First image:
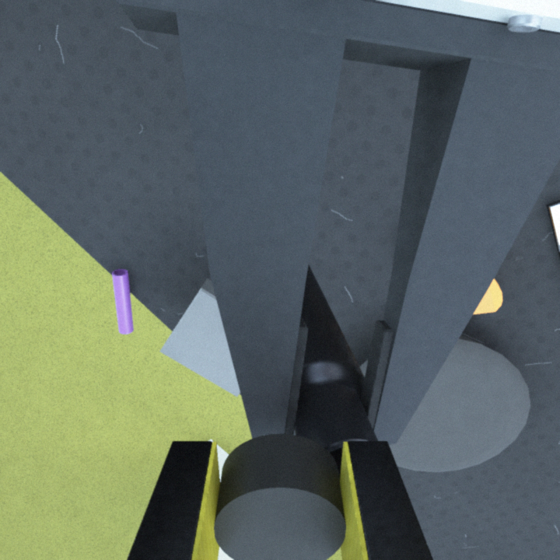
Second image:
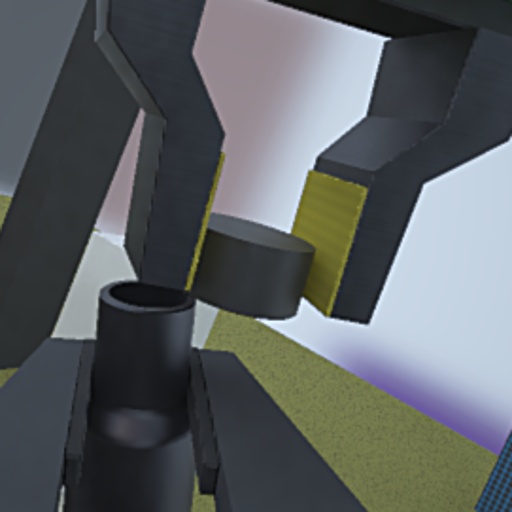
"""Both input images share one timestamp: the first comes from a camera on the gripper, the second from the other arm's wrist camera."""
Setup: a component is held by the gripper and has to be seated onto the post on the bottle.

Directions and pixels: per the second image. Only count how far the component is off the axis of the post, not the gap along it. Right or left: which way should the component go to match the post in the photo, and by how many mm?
Left, 15 mm

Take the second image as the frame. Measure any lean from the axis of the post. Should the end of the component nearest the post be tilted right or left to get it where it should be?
right

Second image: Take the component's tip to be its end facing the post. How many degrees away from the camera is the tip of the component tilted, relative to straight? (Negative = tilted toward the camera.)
-1.7°

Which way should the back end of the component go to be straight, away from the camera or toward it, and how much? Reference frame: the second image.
Toward the camera, 1.7 degrees.
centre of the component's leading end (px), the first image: x=280, y=475
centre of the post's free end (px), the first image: x=346, y=470
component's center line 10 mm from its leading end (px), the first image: x=280, y=521
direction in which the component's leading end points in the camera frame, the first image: [0.00, -0.45, 0.89]
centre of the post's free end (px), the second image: x=148, y=294
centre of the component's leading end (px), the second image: x=232, y=293
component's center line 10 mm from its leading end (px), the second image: x=246, y=240
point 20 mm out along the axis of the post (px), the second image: x=158, y=185
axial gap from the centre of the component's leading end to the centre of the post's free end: 2 mm
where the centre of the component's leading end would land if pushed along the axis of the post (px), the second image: x=231, y=303
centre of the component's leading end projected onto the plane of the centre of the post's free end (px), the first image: x=278, y=467

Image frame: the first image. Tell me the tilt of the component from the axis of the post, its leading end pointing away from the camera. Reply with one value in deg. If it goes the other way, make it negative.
2.3

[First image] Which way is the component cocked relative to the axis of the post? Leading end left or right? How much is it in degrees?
right, 8.3°

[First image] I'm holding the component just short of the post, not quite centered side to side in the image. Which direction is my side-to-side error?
Leftward.

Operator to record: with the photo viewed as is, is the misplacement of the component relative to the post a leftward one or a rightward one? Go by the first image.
Leftward
